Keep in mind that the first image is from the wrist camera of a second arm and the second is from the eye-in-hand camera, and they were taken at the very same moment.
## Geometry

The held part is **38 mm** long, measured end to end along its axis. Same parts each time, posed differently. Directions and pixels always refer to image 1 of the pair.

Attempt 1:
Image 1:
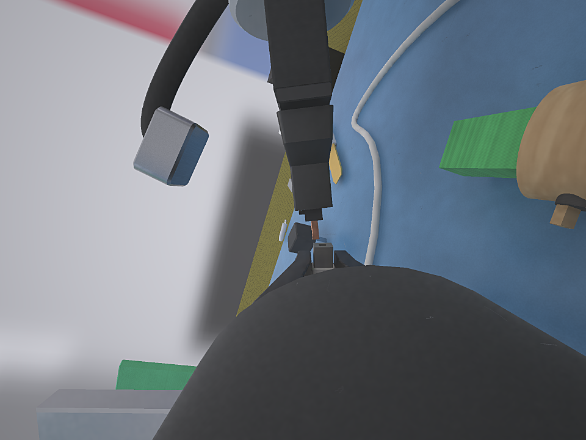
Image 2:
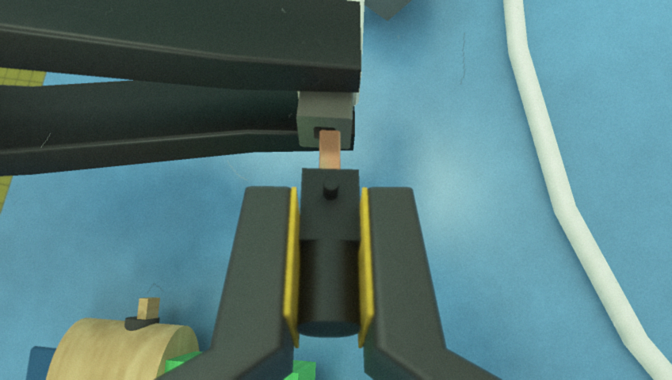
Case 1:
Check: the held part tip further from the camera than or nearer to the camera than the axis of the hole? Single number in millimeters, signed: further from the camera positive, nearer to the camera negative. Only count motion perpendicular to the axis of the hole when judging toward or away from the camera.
1.1

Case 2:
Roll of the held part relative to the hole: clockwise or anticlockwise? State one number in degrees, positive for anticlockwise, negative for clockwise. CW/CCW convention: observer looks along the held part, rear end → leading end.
-2

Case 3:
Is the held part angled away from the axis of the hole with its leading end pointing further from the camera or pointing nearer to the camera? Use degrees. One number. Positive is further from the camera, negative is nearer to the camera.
-3

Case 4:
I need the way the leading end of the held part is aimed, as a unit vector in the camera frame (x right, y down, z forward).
[0.11, 0.99, 0.08]

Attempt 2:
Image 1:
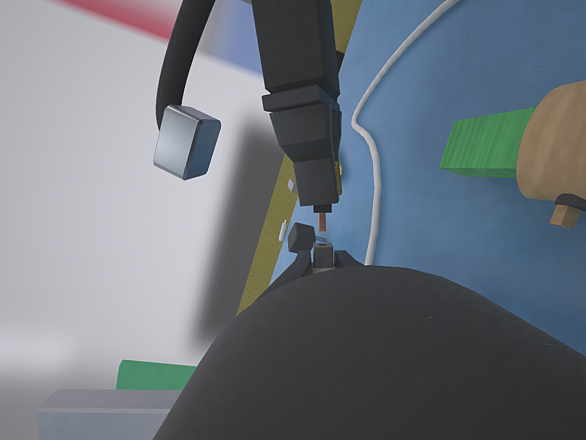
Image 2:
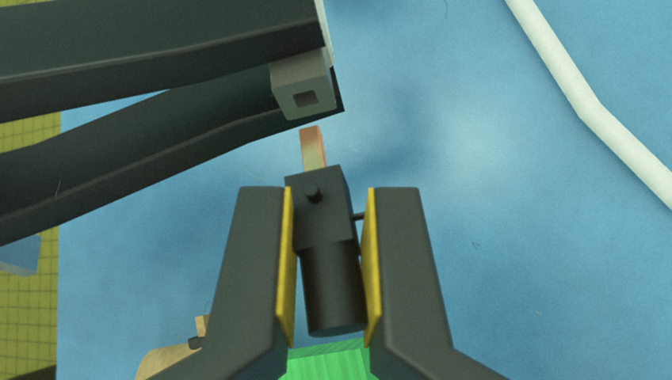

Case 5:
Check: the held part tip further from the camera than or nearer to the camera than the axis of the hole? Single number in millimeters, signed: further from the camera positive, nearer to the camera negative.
0.0

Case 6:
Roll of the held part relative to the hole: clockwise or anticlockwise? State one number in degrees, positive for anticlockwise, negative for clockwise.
0

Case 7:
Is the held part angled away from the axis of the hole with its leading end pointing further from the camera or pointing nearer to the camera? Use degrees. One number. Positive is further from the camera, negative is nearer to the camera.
0

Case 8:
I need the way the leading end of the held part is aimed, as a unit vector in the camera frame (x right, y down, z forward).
[0.02, 0.99, 0.14]

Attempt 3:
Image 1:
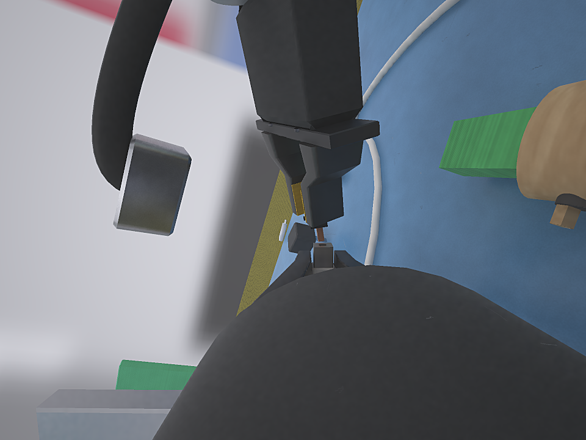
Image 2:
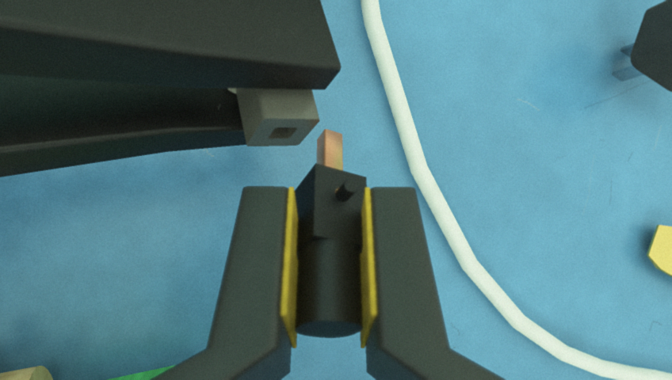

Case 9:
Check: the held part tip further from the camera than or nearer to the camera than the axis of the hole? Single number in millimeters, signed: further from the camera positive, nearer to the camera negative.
9.7

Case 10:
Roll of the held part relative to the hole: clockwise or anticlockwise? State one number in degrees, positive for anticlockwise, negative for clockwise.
0

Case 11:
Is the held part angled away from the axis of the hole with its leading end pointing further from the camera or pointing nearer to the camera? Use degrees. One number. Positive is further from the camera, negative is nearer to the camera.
20

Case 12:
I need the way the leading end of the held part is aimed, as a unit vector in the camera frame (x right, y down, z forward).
[0.17, 0.88, 0.45]

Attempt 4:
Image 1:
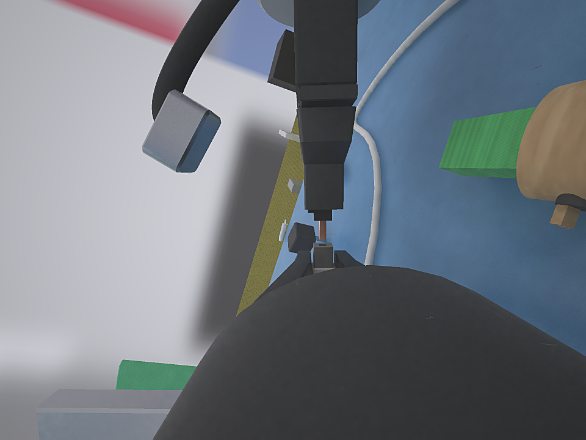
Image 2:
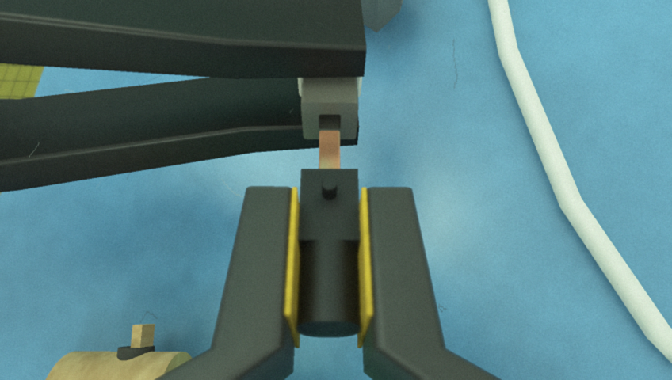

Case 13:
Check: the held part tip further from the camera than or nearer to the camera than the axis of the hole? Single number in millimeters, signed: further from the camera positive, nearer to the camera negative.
0.0

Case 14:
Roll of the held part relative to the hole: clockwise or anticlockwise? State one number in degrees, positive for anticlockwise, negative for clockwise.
0

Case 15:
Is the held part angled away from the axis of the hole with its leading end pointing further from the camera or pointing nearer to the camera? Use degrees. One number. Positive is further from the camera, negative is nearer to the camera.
0

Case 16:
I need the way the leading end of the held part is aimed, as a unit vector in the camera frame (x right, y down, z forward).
[0.02, 0.99, 0.14]

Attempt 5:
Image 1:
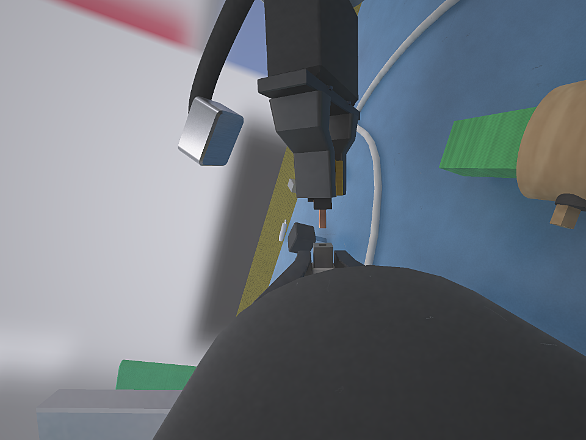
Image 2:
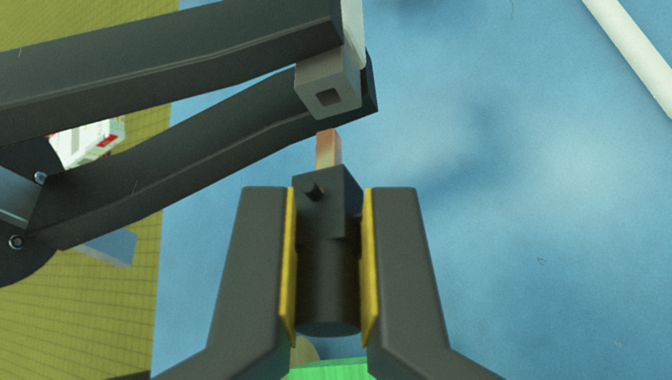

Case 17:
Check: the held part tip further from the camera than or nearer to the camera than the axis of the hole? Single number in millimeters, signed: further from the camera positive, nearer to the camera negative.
0.1

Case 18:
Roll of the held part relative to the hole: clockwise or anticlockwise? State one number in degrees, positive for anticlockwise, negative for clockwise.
0

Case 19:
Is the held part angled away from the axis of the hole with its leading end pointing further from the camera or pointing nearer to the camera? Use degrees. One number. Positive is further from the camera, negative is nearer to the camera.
0

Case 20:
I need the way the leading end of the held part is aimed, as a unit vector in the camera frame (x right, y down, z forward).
[0.03, 0.99, 0.15]
